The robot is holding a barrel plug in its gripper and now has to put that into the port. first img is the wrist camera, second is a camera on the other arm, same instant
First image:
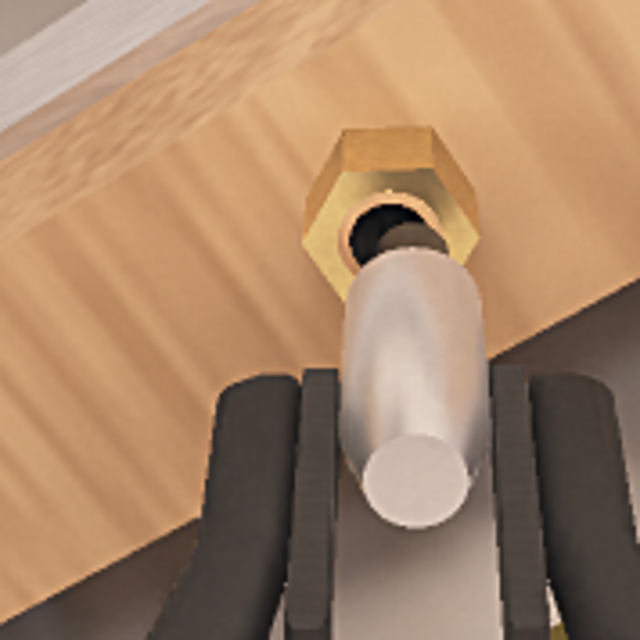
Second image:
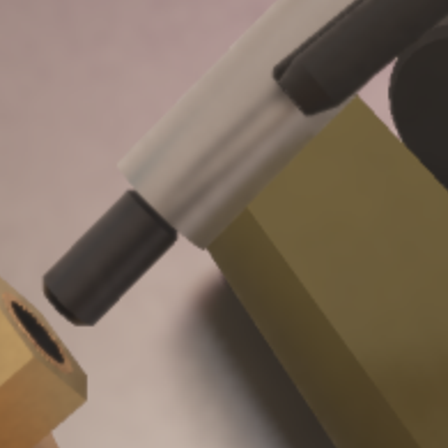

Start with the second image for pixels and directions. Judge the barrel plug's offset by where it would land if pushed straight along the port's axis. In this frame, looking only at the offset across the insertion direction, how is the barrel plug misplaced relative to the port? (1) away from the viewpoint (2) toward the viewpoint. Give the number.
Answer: 1
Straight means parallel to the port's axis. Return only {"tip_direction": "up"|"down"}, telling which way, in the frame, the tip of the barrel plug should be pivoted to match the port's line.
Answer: {"tip_direction": "up"}
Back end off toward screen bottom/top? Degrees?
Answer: Toward screen top, 5°
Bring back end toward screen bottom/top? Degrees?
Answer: Toward screen bottom, 5°
